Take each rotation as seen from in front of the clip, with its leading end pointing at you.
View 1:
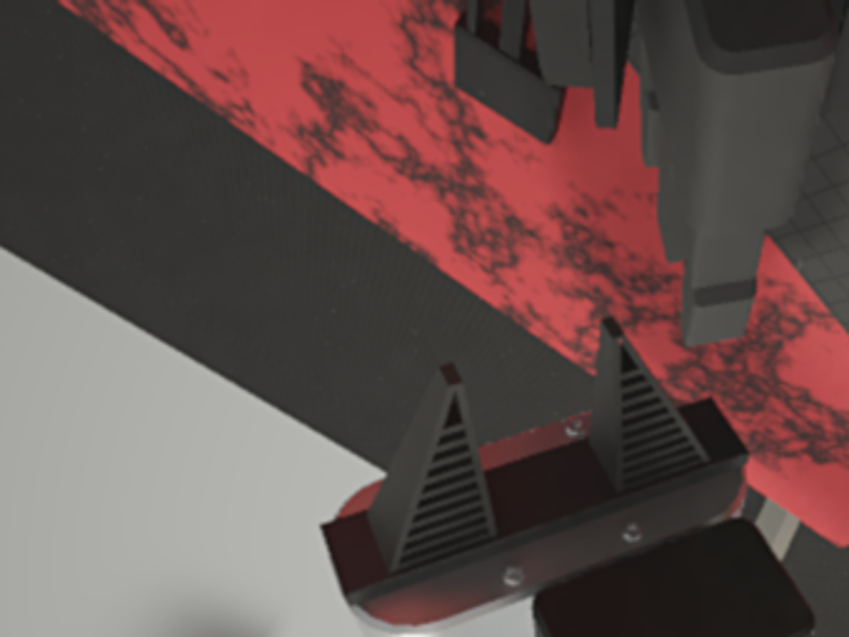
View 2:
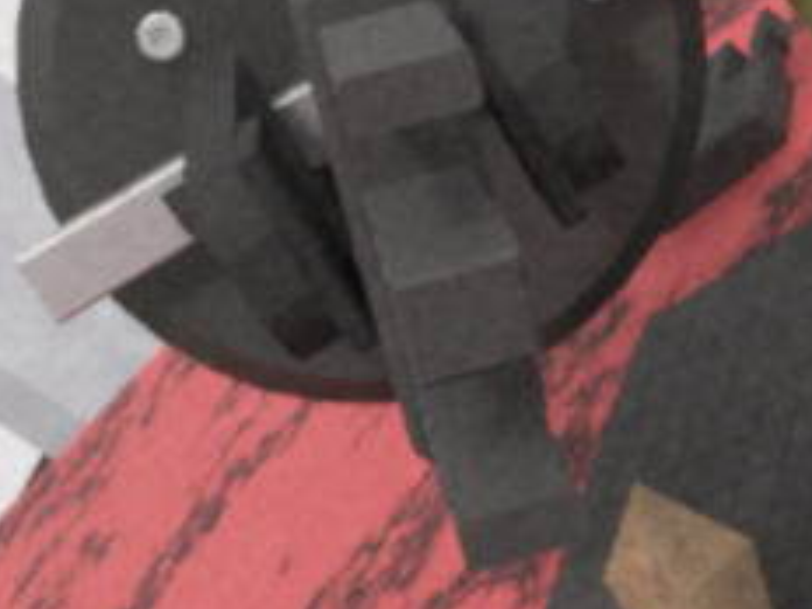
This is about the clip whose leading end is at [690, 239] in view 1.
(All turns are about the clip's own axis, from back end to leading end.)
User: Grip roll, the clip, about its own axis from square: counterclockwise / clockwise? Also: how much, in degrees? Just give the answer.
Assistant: 17 degrees clockwise

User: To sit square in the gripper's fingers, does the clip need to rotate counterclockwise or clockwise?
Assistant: counterclockwise
